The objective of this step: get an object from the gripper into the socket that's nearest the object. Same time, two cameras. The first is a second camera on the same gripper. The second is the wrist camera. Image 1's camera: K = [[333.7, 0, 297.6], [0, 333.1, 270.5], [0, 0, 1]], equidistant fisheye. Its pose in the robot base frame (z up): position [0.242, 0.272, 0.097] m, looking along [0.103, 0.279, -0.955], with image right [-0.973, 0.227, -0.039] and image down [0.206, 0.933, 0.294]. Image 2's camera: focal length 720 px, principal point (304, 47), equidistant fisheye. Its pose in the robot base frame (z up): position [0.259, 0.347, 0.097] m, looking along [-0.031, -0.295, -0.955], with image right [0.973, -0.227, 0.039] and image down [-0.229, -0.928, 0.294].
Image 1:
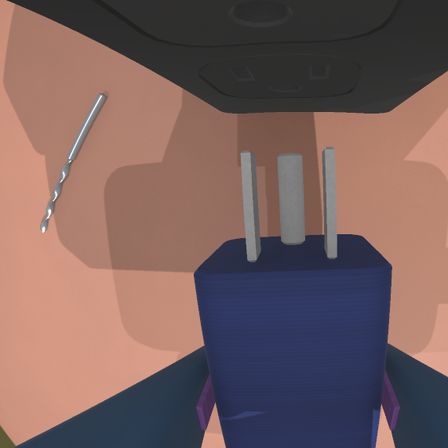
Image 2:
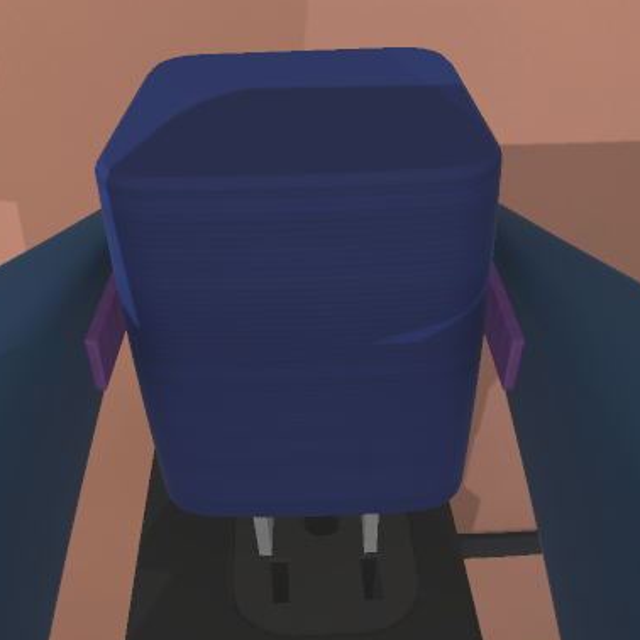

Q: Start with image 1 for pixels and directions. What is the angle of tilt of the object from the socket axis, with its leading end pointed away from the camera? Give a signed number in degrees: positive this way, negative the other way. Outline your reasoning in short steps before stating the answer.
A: If it were straight, the object would be seen about 87° from end-on
It's seen about 86° from end-on
Its tail end leans 87 - 86 = 1° nearer to the camera, so its leading end points further from the camera
So: 1
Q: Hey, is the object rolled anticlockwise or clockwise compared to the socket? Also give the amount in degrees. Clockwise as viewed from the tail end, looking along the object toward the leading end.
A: clockwise, 2 degrees
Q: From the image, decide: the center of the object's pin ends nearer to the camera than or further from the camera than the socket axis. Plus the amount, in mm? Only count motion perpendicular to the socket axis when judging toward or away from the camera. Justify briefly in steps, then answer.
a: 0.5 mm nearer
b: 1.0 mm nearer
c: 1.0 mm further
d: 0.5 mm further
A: Image 1: leading end at (288, 151), socket at (282, 80)
Image 2: leading end at (317, 505), socket at (323, 551)
Let g be the gap along the axis, d the offset away from image 1's camera, and s the offset to the right in image 1
s ≈ 1.1 mm
In image 1 it looks 12.5 mm out along the axis: 0.96 g + 0.27 d = 12.5
In image 2 it looks 6.3 mm out along the axis: 0.54 g + 0.84 d - 0.01 s = 6.3
Solving: g = 13.3 mm, d = -1.0 mm
So: b
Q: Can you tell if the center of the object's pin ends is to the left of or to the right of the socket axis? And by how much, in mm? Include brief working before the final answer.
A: Leading end at (288, 151), socket at (282, 80)
Gap along the axis ≈ 13.3 mm
Pushed straight in, it lands at (288, 79)
Its miss has a component of 6.0 px to the right
Scale that way ≈ 5.69 px/mm
Offset = 6.0 / 5.69 = 1.1 mm
So: right, 1.1 mm
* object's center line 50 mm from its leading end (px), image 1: (299, 394)
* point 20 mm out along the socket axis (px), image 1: (283, 189)
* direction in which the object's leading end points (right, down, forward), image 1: [-0.04, -0.96, -0.28]
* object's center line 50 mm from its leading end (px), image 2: (301, 177)
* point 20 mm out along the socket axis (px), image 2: (326, 469)
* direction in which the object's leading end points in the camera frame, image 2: [0.04, 0.95, 0.31]
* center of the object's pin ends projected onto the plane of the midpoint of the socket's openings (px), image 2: (316, 556)
